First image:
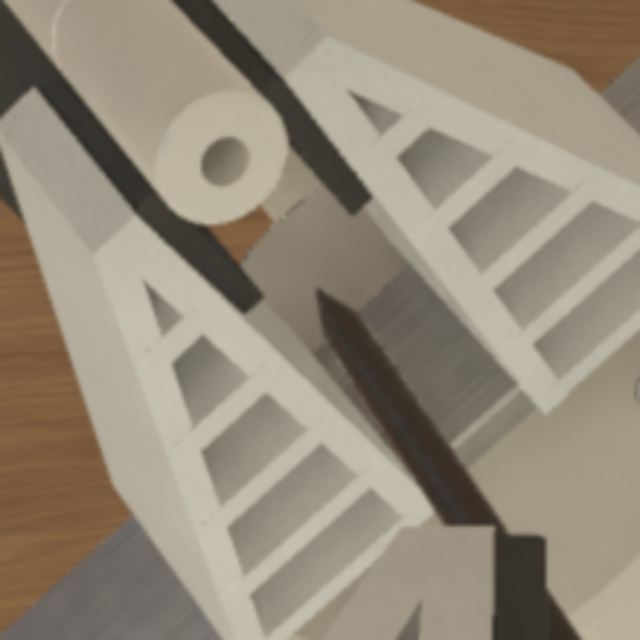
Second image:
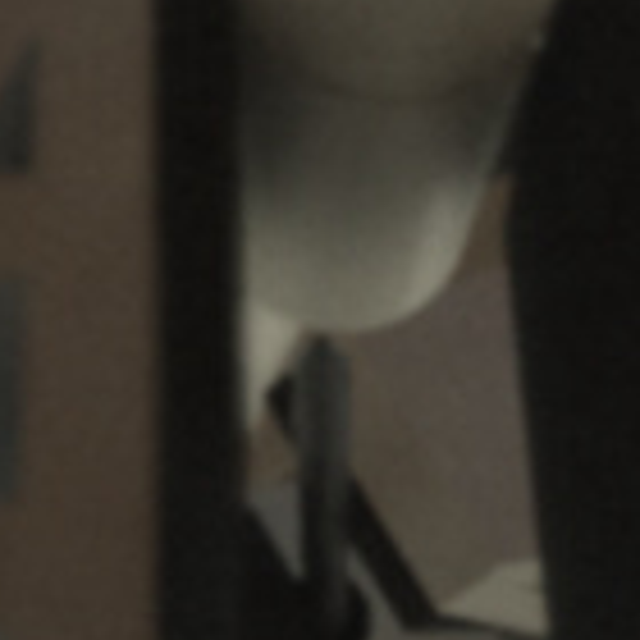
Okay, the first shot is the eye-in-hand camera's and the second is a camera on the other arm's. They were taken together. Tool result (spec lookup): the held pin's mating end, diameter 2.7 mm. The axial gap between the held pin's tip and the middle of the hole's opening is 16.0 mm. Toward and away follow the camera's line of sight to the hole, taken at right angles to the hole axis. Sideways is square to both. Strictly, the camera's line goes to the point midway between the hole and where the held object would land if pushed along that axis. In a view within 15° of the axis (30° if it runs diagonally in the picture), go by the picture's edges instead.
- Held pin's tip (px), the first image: (318, 290)
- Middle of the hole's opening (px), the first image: (225, 162)
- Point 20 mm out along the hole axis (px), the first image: (367, 324)
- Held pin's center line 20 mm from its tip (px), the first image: (465, 512)
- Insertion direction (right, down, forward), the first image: [-0.49, -0.64, 0.59]
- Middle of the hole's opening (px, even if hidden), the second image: (334, 212)
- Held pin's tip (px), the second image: (321, 338)
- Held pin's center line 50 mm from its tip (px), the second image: (324, 608)
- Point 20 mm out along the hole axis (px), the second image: (294, 387)
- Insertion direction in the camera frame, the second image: [0.01, -0.42, -0.91]
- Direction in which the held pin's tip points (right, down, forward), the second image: [-0.07, -0.42, -0.91]
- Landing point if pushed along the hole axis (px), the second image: (357, 191)
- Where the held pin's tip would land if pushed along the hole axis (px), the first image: (208, 163)
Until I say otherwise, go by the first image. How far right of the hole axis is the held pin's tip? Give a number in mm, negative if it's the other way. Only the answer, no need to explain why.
-0.9
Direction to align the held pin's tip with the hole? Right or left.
Right
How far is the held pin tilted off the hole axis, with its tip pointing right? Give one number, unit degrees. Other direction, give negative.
+4.9
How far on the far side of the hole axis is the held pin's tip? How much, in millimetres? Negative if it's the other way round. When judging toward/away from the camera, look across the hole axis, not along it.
-0.8
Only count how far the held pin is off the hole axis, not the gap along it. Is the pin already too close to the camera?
Yes
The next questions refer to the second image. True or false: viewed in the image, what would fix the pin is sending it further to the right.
False
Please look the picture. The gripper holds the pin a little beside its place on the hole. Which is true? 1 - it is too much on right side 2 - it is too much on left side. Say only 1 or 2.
1
